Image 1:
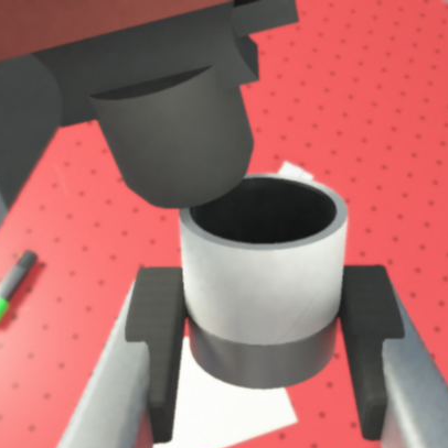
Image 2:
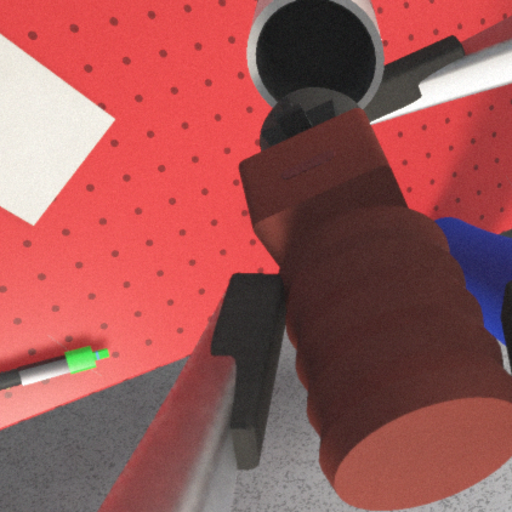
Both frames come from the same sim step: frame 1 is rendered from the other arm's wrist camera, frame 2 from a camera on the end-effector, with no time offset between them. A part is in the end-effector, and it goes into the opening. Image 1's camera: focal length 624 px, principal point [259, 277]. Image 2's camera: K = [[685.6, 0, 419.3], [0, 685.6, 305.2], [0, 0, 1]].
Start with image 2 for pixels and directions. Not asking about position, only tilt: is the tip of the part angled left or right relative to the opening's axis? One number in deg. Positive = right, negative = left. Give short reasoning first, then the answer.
Tip at [311, 128]
50 mm back along its center line: [388, 336]
If it were straight, that would be at [310, 296]
The difference has a component of 80.5 px right
At about 7.76 px/mm, that's 80.5 / 7.76 = 10.4 mm
Its back end leans asin(10.4 / 50) = 12° that way, so its tip points left
Answer: -12
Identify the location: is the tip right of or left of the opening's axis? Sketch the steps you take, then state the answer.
Tip at [311, 128], opening at [316, 61]
Gap along the axis ≈ 2.2 mm
Pushed straight in, it lands at [311, 123]
Its miss has a component of 5.5 px left
Scale that way ≈ 5.69 px/mm
Offset = 5.5 / 5.69 = 1.0 mm
Answer: Left
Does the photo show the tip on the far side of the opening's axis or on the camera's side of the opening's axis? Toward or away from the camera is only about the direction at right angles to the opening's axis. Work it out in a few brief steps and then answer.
Image 2: tip at [311, 128], opening at [316, 61]
Image 1: tip at [194, 176], opening at [263, 207]
Let g be the gap along the axis, d the offset away from image 2's camera, and s the offset to the right in image 2
s ≈ -1.0 mm
In image 2 it looks 11.4 mm out along the axis: 0.32 g + 0.95 d + 0.01 s = 11.4
In image 1 it looks 4.5 mm out along the axis: 0.89 g + 0.19 d - 0.41 s = 4.5
Solving: g = 2.2 mm, d = 11.3 mm
Answer: Far side
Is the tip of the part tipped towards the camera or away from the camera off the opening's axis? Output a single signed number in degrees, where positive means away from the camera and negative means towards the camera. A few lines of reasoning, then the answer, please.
Tip at [311, 128]
50 mm back along its center line: [388, 336]
If it were straight, that would be at [310, 296]
The difference has a component of 49.3 px away from the camera
At about 6.02 px/mm, that's 49.3 / 6.02 = 8.2 mm
Its back end leans asin(8.2 / 50) = 9° that way, so its tip points towards the camera
Answer: -9
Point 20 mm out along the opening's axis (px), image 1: [264, 60]
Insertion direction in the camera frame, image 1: [0.00, 0.84, 0.55]
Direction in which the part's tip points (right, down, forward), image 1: [0.23, 0.74, 0.63]
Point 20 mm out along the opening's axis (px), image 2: [317, 106]
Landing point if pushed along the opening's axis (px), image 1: [195, 190]
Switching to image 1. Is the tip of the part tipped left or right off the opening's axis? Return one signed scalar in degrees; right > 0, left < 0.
14
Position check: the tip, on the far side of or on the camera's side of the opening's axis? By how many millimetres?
Far side, 6.1 mm
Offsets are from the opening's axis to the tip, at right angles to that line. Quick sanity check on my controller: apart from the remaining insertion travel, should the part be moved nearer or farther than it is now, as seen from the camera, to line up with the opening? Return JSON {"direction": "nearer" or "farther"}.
{"direction": "nearer"}
